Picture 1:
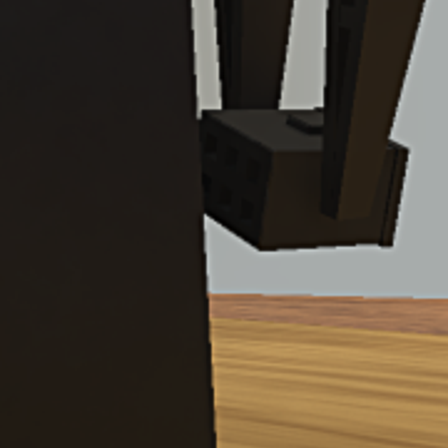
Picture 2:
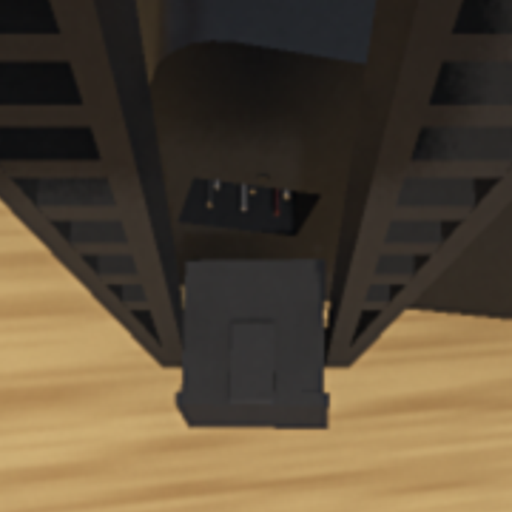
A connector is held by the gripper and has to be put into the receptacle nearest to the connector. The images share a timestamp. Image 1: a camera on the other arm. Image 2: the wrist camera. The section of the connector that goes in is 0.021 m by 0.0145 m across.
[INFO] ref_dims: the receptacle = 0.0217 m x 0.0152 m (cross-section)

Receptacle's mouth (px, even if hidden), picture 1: (126,247)
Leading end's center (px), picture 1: (228,178)
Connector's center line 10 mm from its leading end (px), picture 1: (287,176)
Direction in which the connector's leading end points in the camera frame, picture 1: [-0.80, -0.03, -0.60]
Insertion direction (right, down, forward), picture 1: [-0.79, 0.02, -0.61]
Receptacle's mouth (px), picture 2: (247,208)
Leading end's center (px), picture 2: (258,277)
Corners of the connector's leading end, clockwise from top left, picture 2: (186,259), (325,258), (324,294), (197,294)
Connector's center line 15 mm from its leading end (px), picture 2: (256,368)
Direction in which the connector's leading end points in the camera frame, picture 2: [0.02, -0.98, 0.20]
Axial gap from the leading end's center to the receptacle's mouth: 16.4 mm
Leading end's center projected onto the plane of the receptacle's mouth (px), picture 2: (258,184)
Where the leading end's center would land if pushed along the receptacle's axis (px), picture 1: (124,187)
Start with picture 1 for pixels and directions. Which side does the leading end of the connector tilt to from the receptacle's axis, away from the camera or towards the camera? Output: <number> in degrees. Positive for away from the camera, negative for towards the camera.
0
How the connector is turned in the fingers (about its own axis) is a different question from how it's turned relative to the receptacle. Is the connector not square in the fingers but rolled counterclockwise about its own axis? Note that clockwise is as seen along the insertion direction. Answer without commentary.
Yes
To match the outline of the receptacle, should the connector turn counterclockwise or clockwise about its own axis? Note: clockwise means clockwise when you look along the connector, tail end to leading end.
Clockwise
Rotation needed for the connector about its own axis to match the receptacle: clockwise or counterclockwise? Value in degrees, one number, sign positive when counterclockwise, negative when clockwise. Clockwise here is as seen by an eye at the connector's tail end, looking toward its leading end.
-18
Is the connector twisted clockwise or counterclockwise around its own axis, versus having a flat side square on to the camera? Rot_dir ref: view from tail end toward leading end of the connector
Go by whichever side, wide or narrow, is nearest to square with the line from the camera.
Counterclockwise
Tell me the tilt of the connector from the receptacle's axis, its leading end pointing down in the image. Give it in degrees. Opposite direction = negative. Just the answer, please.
-3
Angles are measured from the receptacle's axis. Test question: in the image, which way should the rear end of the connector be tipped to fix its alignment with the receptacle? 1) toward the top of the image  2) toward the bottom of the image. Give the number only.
1
